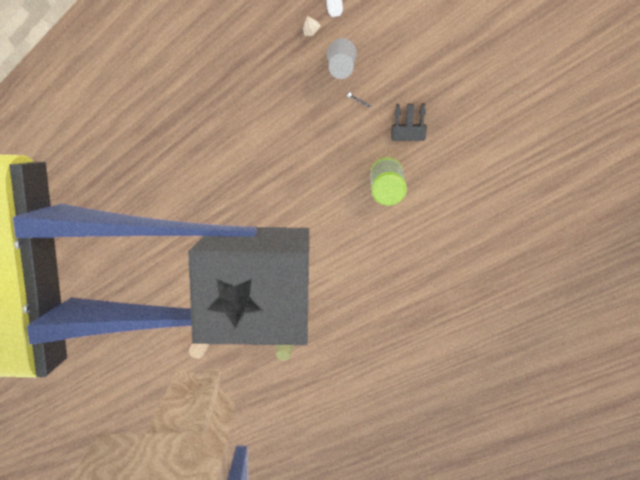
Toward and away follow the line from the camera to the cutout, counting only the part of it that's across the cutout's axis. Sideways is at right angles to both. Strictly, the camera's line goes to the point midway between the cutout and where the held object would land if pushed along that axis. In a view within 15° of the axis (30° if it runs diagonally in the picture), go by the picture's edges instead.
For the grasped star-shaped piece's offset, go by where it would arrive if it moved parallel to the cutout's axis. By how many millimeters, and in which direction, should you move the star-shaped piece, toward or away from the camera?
8.0 mm toward the camera
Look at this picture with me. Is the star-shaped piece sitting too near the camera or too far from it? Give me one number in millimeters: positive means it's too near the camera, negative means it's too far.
-8.0 mm
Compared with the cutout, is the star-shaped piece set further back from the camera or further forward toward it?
Further back
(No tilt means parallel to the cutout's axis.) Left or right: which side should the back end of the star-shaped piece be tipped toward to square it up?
Left
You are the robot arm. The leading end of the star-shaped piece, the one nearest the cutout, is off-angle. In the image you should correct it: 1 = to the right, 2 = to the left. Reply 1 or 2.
1
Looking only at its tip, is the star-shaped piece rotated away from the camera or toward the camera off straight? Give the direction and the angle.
Away from the camera, 2°
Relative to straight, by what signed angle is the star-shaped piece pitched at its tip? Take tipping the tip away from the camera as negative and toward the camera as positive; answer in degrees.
-2°
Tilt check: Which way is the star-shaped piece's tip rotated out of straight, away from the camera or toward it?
The tip is rotated 2° away from the camera.
